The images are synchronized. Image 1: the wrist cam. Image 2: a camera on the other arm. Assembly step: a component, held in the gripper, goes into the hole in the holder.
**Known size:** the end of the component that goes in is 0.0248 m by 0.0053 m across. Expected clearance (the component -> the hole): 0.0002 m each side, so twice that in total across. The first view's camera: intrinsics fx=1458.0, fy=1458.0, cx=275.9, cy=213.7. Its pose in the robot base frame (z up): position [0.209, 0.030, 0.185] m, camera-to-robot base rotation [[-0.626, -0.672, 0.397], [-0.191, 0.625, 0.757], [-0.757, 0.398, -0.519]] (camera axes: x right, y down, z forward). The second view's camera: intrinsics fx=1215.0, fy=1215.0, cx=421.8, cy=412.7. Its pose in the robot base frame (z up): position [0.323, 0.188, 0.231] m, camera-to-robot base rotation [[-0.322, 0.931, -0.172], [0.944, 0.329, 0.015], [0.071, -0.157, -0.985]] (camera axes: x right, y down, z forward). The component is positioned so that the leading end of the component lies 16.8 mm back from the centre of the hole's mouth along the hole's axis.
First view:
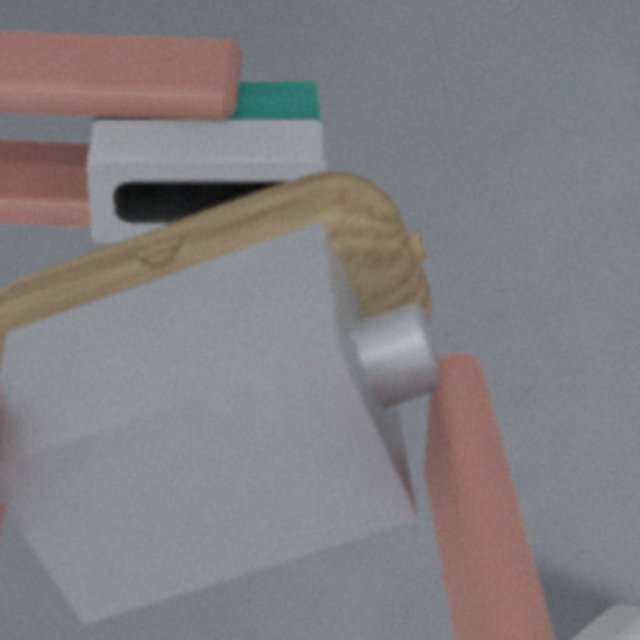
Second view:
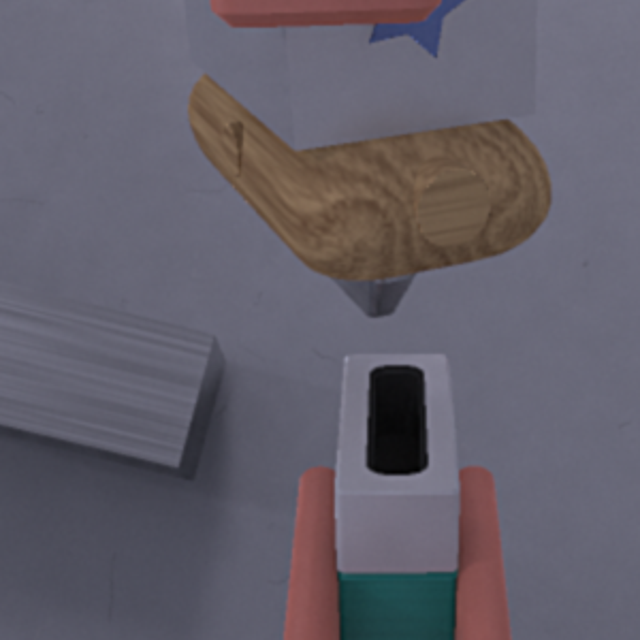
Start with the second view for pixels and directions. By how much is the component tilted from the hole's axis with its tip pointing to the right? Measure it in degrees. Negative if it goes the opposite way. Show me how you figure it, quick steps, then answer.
Tip at [359, 291]
20 mm back along its center line: [349, 120]
If it were straight, that would be at [356, 121]
The difference has a component of 6.5 px to the left
At about 9.32 px/mm, that's 6.5 / 9.32 = 0.7 mm
Its back end leans asin(0.7 / 20) = 2° that way, so its tip points to the right
=> 2

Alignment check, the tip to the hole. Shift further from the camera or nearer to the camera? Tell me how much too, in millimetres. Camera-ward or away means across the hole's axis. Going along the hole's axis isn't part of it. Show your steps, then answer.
The second view: tip at [359, 291], hole at [397, 415]
The first view: tip at [203, 245], hole at [207, 202]
Let g be the gap along the axis, d the offset away from the second view's camera, and s the offset to the right in the second view
s ≈ -4.3 mm
In the second view it looks 14.4 mm out along the axis: 0.86 g + 0.5 d + 0.01 s = 14.4
In the first view it looks -0.3 mm across the axis (right is positive): 1.0 d + 0.05 s = -0.3
Solving: g = 16.8 mm, d = -0.1 mm
=> 0.1 mm further

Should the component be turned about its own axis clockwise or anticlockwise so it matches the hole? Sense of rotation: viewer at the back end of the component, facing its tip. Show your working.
Across its tip, its midline runs from [346, 294] to [372, 289]
Matched to the hole, that would run from [345, 292] to [373, 291]
So it's rolled about 22° anticlockwise
=> clockwise

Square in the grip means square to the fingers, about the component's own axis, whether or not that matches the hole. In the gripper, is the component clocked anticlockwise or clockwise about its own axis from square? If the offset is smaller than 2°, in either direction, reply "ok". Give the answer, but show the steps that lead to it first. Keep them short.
Across its tip, its midline runs from [346, 294] to [372, 289]
Square in the fingers, that would run from [345, 292] to [373, 291]
So it's rolled about 22° anticlockwise
=> anticlockwise
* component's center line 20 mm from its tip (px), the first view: [203, 337]
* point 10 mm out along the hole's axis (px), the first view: [206, 242]
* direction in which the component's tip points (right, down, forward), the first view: [-0.04, -0.53, 0.85]
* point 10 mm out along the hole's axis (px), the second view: [396, 343]
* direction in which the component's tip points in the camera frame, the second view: [0.03, 0.87, 0.49]
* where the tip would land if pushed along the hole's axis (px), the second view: [362, 416]
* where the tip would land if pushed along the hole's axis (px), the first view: [205, 176]
